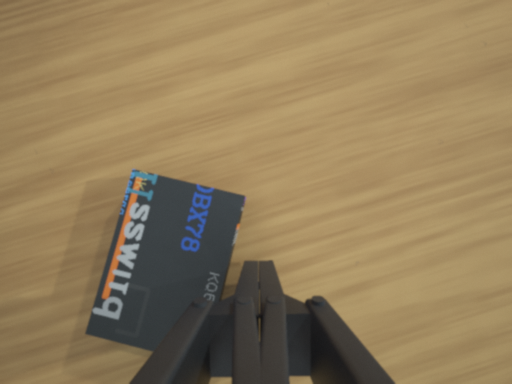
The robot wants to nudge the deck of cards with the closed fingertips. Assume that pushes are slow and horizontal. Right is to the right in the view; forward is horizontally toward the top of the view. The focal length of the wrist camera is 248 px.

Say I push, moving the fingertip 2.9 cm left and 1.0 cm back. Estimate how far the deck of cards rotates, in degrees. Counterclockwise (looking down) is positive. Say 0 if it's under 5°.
-17
